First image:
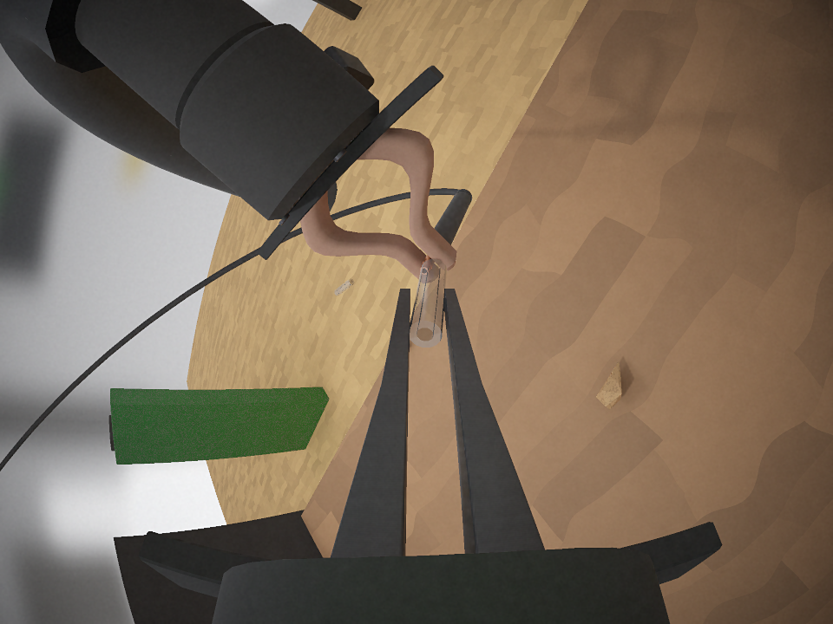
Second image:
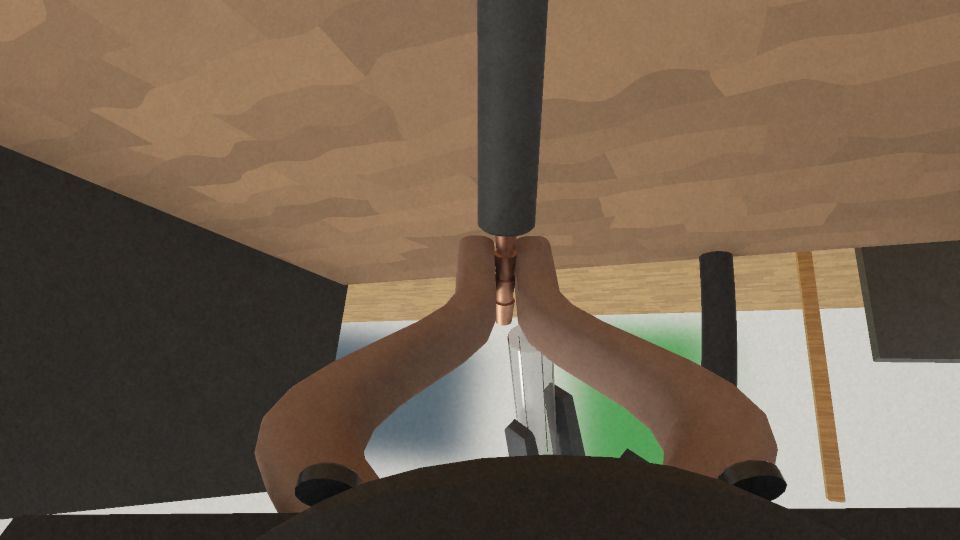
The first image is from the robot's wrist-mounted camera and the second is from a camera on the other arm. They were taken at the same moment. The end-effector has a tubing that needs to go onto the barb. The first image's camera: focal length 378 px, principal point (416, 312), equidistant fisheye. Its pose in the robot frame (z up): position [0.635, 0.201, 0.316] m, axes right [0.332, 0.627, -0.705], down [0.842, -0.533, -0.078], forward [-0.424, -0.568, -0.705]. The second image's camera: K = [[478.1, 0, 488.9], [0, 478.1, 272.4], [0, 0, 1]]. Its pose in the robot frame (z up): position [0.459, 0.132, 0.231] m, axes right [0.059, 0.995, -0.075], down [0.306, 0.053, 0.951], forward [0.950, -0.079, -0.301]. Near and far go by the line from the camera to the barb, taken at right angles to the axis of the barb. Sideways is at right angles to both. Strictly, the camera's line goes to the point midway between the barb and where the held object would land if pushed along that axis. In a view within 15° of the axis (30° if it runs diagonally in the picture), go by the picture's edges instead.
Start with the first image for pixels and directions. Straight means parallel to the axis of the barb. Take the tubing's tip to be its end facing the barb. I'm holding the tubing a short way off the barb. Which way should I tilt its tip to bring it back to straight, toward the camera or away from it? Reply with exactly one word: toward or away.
toward
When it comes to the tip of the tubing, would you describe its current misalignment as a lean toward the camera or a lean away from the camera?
Away
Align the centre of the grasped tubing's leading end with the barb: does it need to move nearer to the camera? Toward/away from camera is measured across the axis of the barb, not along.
No
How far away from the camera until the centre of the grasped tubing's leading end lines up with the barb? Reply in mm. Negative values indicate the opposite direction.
5.0
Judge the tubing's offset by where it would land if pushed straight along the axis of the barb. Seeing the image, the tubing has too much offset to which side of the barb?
The right
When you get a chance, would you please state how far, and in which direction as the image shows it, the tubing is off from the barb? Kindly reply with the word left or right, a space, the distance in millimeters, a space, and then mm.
right 3.3 mm
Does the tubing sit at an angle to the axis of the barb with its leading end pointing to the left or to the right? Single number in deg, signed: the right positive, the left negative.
-8
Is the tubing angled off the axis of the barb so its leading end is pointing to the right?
No
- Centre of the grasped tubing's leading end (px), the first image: (434, 270)
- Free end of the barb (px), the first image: (424, 270)
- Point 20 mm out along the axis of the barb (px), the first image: (410, 296)
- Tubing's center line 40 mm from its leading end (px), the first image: (425, 334)
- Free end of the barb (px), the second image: (503, 320)
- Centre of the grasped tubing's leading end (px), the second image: (529, 335)
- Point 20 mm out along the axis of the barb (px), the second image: (501, 393)
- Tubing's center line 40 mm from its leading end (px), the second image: (538, 449)
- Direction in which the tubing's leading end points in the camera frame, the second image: [-0.10, -0.83, -0.56]
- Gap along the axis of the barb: 4.5 mm
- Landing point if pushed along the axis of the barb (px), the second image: (530, 318)
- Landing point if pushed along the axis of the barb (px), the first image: (436, 264)
